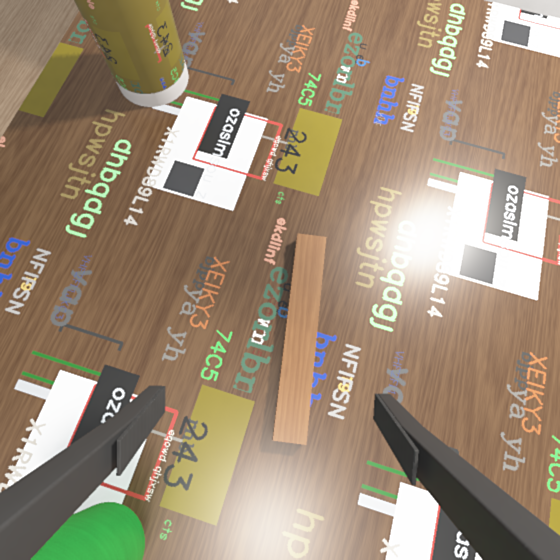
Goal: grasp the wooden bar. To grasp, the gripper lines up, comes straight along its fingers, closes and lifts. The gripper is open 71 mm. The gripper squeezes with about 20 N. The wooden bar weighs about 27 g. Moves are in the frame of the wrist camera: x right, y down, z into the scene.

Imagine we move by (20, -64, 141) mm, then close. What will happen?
The fingers miss it, and close on air.

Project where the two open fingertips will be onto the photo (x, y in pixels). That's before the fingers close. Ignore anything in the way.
(254, 248) and (351, 252)

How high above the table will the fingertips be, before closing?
25 mm
